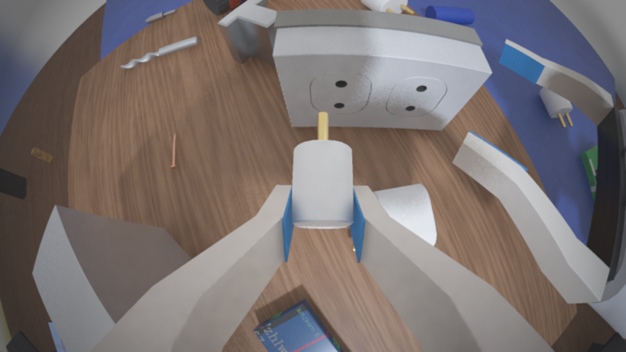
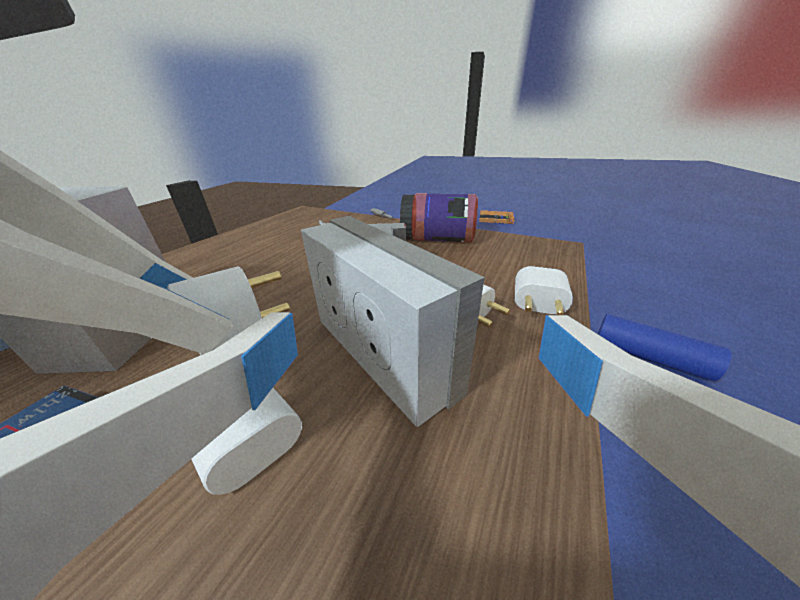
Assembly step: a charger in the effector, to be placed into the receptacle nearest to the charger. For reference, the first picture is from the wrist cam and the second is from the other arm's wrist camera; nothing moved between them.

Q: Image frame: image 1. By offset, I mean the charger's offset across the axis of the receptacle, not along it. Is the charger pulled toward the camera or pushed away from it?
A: pulled

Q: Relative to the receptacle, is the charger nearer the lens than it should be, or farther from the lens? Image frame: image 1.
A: Nearer

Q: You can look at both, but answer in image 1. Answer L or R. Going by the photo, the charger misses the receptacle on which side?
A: L
